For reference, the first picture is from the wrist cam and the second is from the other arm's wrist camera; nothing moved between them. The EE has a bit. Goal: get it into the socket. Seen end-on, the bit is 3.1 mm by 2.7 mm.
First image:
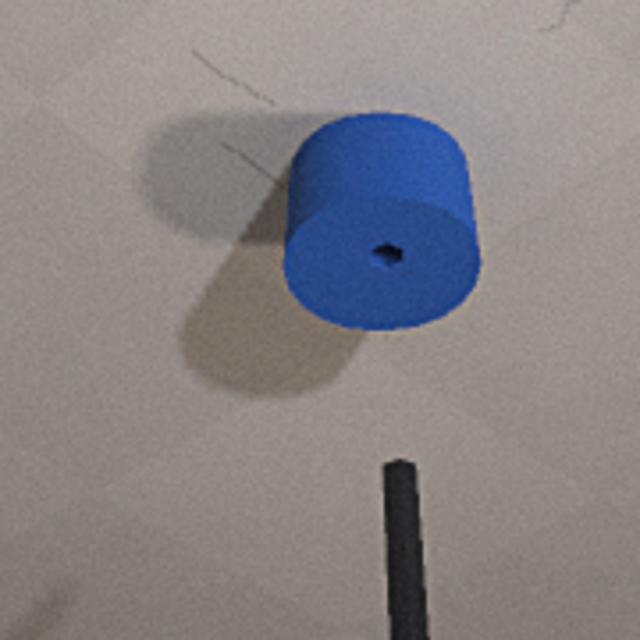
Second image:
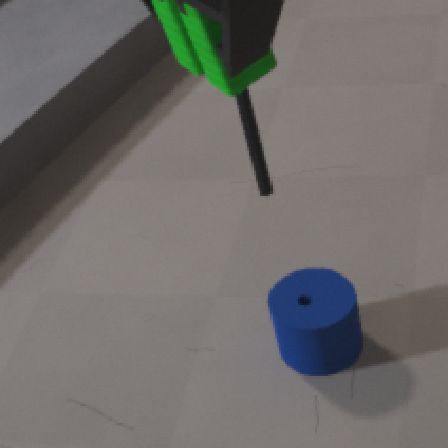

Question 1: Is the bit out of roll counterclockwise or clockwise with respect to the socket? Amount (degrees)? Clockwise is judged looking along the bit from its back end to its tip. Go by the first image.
Hard to tell from this view: probably between 13° clockwise and 25° counterclockwise. A closer look or another angle would help.
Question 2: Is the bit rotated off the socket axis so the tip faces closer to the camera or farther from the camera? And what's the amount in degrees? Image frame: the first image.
2° farther
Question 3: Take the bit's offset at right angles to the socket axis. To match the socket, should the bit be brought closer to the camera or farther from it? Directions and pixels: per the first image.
Farther
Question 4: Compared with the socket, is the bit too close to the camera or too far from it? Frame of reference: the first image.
Too close
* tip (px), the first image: (399, 468)
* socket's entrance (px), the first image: (386, 256)
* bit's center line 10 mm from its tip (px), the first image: (404, 560)
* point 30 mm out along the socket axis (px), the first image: (395, 475)
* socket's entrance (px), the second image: (305, 300)
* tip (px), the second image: (266, 192)
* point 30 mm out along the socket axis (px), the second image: (283, 193)
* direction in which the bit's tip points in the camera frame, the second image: [0.11, 0.78, 0.61]
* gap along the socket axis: 32.2 mm
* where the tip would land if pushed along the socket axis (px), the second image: (291, 308)
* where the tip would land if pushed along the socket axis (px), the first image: (388, 229)
